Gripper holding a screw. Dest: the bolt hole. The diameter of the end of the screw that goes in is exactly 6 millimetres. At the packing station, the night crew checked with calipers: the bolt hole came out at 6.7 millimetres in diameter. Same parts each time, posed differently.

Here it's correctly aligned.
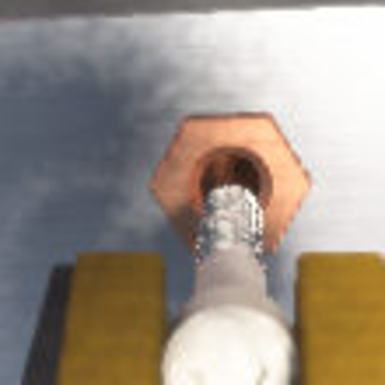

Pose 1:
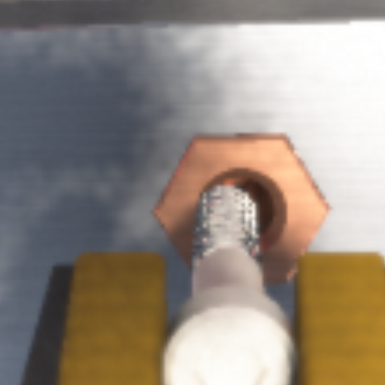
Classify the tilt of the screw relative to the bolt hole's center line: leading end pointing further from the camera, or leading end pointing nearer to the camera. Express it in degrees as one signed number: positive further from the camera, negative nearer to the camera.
0.0
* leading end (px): (225, 213)
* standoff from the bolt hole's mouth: 0.4 mm
